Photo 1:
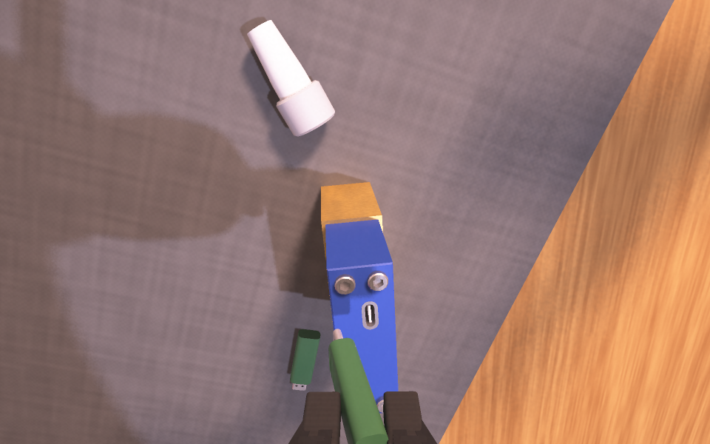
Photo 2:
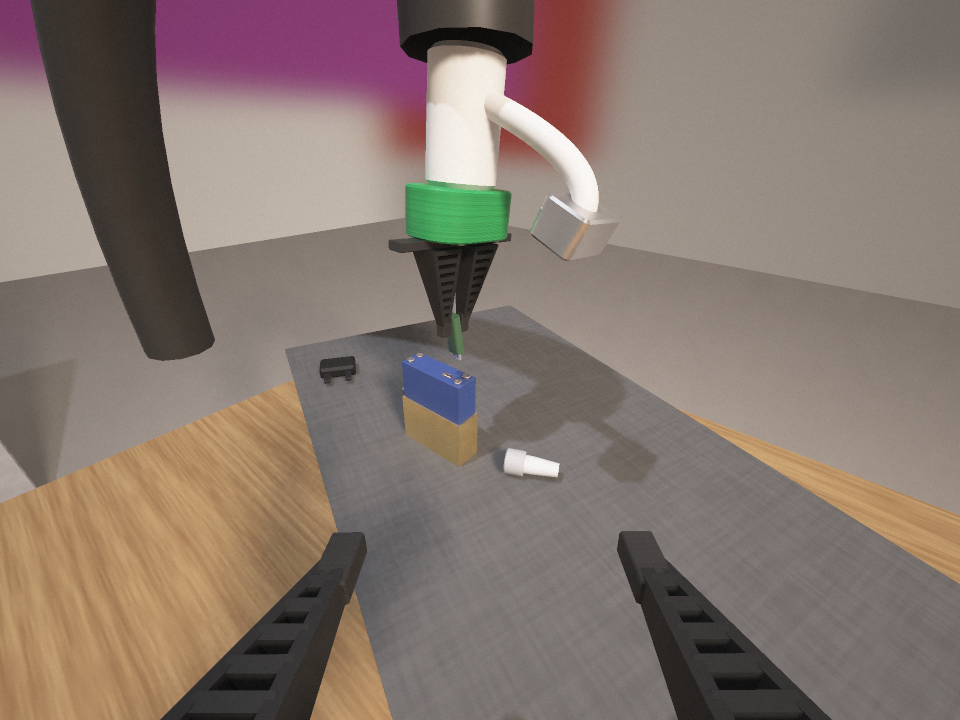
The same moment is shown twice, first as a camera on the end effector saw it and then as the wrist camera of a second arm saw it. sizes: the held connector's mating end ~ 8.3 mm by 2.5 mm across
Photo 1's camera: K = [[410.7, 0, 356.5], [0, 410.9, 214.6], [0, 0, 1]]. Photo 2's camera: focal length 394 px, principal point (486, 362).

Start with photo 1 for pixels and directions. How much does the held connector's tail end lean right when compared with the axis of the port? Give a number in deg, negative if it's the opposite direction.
9
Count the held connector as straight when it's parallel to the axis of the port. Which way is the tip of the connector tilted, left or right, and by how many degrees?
Left, 9 degrees
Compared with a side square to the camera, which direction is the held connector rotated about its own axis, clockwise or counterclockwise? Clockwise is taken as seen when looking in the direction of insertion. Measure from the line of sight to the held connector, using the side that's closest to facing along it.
clockwise
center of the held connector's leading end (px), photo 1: (337, 339)
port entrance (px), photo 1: (370, 315)
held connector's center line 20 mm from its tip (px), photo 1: (351, 388)
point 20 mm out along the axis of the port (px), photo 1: (377, 357)
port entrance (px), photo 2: (447, 375)
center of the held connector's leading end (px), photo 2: (457, 358)
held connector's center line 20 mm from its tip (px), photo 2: (454, 337)
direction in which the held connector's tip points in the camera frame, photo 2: [0.07, 0.80, 0.60]
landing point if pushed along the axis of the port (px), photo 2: (457, 370)
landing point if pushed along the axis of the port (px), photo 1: (335, 317)
